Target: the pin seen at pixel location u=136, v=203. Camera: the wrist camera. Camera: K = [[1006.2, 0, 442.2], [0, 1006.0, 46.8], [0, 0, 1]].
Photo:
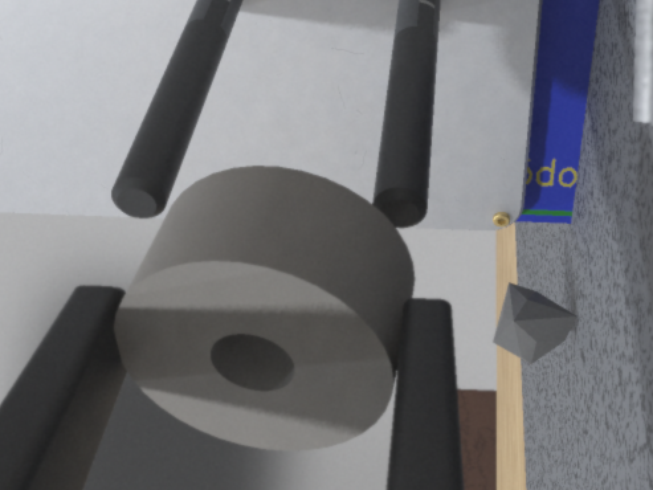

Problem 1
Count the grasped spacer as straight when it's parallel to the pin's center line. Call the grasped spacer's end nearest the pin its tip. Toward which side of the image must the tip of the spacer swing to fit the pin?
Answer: Left
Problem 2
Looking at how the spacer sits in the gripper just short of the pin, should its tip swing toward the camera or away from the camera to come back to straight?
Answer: Its tip should swing 2° away from the camera.
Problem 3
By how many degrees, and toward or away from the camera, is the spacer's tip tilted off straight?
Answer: 2 degrees, toward the camera.
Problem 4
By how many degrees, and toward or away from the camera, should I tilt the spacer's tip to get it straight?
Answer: 2 degrees, away from the camera.
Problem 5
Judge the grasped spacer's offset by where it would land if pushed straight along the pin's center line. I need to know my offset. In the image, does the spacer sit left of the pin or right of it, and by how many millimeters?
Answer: Right of it, 26 mm
